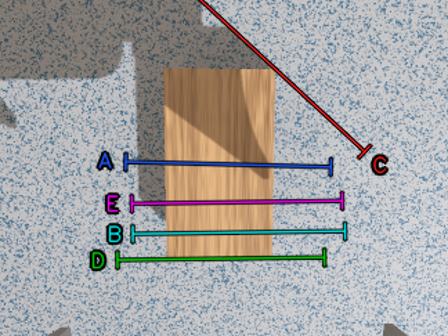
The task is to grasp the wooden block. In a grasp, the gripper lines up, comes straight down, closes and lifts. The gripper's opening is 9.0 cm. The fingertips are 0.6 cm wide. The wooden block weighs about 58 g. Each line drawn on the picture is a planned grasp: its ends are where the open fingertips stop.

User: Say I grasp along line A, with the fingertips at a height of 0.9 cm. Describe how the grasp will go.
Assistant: It's held firmly, and lifts cleanly.
